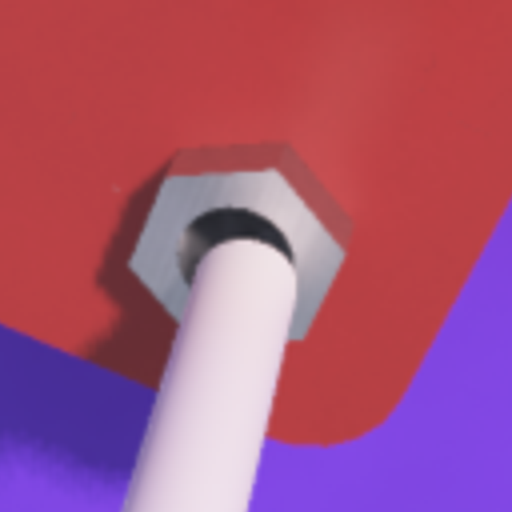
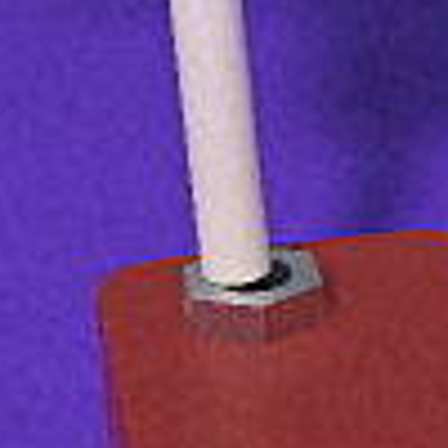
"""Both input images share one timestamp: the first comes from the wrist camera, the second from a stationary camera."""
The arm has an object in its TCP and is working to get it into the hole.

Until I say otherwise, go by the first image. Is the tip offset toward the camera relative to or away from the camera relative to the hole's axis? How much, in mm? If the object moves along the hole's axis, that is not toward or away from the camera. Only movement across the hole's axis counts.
1.9 mm away
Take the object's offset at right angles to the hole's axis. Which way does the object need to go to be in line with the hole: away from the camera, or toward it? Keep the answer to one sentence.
It needs to go toward the camera.
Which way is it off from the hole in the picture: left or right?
Right
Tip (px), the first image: (245, 284)
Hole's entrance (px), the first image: (235, 260)
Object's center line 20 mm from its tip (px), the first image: (214, 401)
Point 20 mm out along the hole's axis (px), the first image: (191, 372)
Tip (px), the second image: (236, 268)
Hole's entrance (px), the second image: (252, 275)
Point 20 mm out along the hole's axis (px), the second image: (243, 141)
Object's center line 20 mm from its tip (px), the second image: (221, 137)
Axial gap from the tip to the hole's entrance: 0.4 mm
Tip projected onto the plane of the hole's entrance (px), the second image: (237, 271)
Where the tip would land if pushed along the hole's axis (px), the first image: (246, 282)
